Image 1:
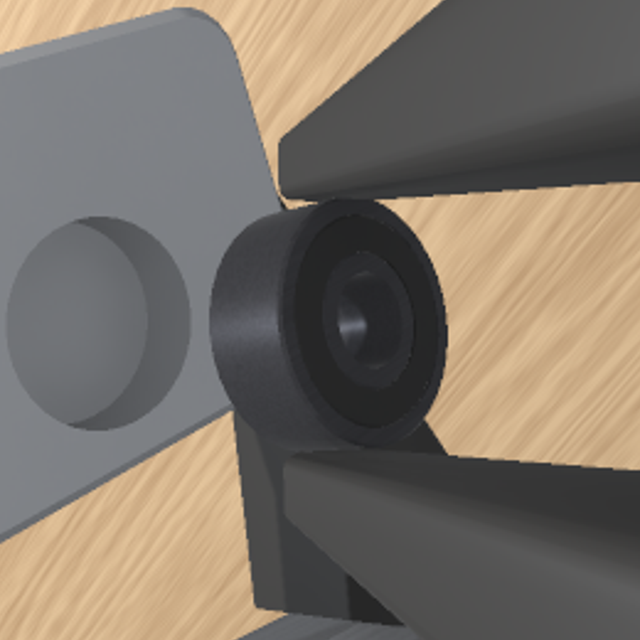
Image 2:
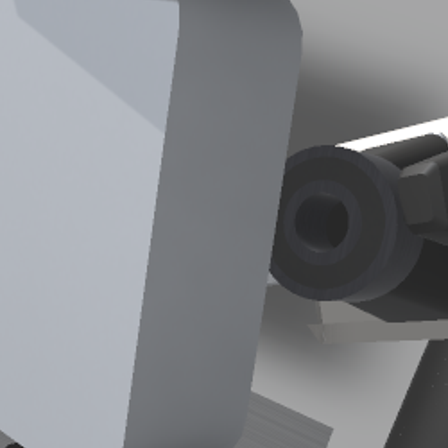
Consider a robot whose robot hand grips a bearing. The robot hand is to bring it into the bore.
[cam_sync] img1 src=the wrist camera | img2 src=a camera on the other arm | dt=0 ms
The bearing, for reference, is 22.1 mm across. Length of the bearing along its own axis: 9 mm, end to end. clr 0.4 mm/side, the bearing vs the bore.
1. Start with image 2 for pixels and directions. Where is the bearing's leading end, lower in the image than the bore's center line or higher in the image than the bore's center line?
Lower
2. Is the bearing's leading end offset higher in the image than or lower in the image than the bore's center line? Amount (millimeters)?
Lower, 3.7 mm
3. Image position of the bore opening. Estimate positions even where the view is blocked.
(177, 194)
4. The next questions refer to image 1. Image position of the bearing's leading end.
(300, 330)
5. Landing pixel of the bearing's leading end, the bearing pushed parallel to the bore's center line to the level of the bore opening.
(134, 327)
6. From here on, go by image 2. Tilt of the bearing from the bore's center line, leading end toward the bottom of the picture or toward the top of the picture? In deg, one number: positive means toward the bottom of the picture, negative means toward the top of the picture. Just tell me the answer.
-5
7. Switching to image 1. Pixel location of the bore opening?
(104, 323)
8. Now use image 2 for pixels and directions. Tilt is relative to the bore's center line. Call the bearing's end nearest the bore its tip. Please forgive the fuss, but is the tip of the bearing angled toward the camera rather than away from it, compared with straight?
Yes
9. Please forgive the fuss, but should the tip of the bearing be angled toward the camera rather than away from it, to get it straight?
No
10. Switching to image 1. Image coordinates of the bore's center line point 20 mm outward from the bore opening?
(218, 325)
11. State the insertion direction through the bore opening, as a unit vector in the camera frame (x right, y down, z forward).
[-0.68, 0.02, 0.73]
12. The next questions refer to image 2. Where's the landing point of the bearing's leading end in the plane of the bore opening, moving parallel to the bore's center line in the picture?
(184, 224)
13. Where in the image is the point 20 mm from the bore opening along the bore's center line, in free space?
(280, 196)
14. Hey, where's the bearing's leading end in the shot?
(321, 222)
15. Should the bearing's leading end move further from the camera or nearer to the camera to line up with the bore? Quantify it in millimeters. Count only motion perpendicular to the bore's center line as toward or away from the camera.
Further, 1.1 mm
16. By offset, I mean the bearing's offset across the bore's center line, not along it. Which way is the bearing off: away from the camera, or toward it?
toward
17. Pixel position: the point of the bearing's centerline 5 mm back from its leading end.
(339, 224)
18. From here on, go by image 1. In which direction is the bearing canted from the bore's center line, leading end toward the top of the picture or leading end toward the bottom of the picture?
Down
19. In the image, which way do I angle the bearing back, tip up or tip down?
Tip up
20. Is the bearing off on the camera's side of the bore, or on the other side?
the other side
